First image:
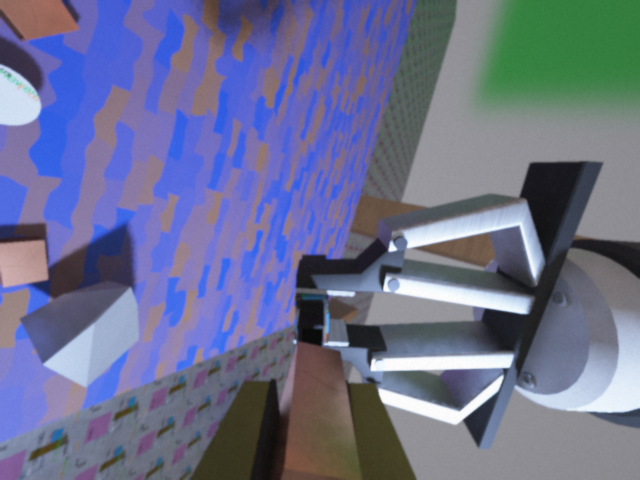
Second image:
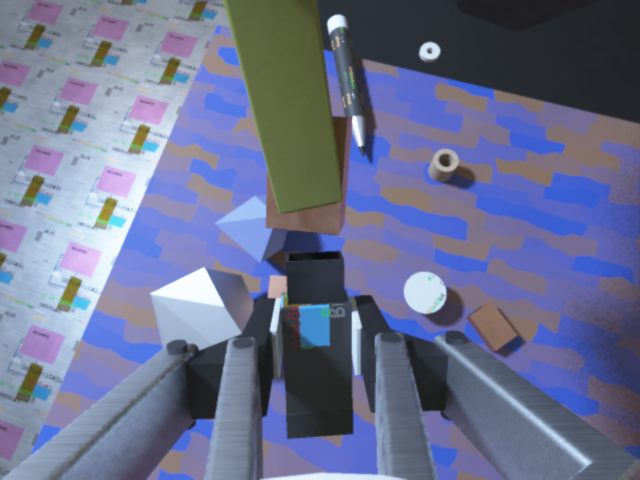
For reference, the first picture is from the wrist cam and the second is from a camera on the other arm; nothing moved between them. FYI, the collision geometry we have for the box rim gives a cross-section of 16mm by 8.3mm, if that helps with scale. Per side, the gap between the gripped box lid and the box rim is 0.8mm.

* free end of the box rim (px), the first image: (310, 347)
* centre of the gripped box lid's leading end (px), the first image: (309, 375)
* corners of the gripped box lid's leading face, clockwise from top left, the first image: (297, 340), (340, 350), (321, 408), (280, 400)
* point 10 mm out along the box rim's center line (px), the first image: (309, 374)
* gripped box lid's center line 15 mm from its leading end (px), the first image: (308, 428)
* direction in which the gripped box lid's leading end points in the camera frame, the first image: [-0.03, -0.21, 0.98]
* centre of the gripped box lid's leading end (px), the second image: (306, 226)
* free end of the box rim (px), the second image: (314, 256)
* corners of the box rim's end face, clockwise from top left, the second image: (285, 253), (340, 250), (344, 259), (285, 262)
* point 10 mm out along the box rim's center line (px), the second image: (313, 221)
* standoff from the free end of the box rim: 8.6 mm
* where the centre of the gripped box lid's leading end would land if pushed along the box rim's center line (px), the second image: (307, 256)
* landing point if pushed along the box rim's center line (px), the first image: (310, 352)
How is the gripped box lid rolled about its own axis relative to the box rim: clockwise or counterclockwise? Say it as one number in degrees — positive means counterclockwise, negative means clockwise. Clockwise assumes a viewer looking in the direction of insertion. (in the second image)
-15
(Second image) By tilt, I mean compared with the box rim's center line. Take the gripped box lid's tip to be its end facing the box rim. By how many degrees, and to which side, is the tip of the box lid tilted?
5° to the left
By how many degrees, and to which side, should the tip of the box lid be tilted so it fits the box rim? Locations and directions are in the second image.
5° to the right
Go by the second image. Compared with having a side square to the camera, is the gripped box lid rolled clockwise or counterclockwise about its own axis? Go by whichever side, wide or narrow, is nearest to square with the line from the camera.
clockwise
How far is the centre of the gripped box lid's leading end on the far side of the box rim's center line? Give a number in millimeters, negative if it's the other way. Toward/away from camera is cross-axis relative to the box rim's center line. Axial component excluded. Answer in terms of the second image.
-0.1
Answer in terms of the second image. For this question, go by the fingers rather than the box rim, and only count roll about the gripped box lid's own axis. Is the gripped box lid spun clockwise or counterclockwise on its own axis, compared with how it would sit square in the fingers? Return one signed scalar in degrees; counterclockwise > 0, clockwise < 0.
-14
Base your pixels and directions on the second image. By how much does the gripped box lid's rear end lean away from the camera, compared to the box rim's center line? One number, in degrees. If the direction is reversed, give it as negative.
-1
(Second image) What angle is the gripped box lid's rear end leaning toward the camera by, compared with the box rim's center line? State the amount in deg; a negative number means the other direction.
1
